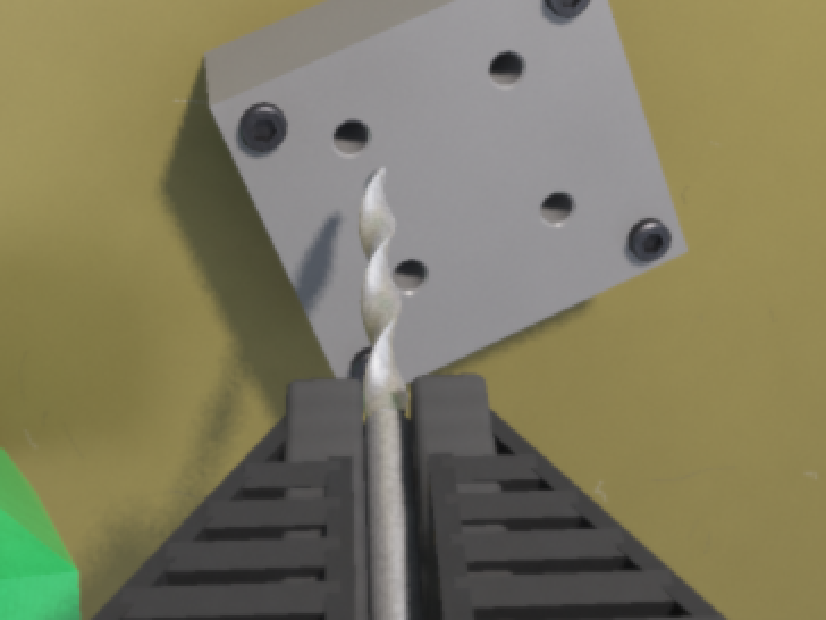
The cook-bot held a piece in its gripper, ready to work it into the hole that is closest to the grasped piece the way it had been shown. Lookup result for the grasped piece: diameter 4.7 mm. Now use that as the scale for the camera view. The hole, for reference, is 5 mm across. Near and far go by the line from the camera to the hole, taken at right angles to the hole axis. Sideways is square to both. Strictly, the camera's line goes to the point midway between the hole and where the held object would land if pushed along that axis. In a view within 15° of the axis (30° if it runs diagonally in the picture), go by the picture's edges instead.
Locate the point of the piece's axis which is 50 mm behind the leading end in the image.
(395, 597)

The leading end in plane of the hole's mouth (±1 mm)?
no

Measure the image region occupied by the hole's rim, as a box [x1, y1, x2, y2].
[333, 122, 368, 155]

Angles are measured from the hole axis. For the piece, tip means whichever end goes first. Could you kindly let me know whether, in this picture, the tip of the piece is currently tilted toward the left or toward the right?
The tip is tilted toward the right.

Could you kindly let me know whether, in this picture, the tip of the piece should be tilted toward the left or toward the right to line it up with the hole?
The tip should be tilted toward the left.

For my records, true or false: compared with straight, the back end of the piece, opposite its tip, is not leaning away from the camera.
False

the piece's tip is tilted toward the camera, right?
yes

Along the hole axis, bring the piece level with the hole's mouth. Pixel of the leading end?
(358, 143)

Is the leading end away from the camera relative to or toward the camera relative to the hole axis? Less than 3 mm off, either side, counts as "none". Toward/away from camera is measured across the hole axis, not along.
none

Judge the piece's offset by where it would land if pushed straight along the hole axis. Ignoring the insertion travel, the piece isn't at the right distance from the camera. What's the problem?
It's too far from the camera.

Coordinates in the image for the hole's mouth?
(351, 138)

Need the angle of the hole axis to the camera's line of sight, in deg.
25 degrees

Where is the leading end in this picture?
(375, 179)

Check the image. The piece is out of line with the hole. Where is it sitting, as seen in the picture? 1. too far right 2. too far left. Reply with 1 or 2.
1

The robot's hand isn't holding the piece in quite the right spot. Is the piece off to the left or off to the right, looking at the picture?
It's off to the right.

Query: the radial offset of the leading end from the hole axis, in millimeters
1.3 mm
